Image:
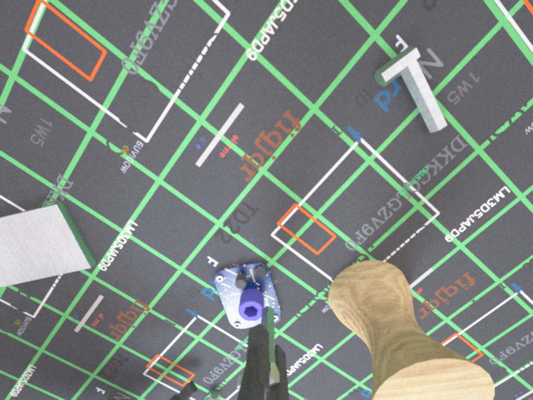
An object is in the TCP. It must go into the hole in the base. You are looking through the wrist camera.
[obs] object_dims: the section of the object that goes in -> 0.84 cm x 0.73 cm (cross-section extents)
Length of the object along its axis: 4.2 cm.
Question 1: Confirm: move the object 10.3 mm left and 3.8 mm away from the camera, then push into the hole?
No. Twist the object 18 deg clockwise, as seen from its rear end. Then make that move, and slide it straight in.

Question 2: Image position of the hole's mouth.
(251, 311)

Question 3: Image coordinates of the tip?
(268, 311)

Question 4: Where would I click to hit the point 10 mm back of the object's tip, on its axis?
(267, 324)

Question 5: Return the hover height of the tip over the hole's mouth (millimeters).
3.1 mm

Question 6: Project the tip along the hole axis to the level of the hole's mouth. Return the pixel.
(268, 307)

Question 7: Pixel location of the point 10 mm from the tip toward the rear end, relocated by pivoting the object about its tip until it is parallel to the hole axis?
(268, 324)
